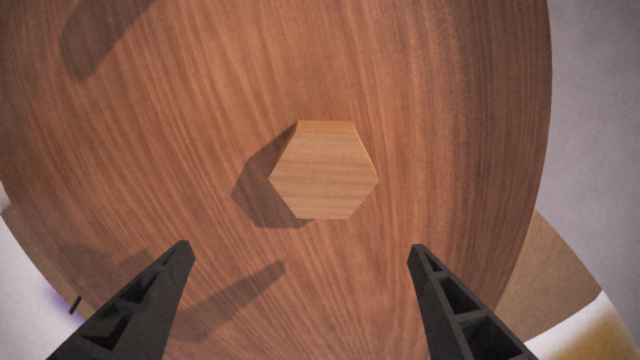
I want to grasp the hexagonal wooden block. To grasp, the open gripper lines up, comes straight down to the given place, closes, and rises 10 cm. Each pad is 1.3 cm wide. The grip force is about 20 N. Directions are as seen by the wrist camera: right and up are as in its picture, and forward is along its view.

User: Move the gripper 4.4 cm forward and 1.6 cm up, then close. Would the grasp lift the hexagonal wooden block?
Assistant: No.

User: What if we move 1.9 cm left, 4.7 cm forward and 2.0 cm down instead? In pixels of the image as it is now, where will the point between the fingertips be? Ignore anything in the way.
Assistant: (275, 263)

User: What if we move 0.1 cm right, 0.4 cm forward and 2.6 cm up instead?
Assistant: (300, 201)
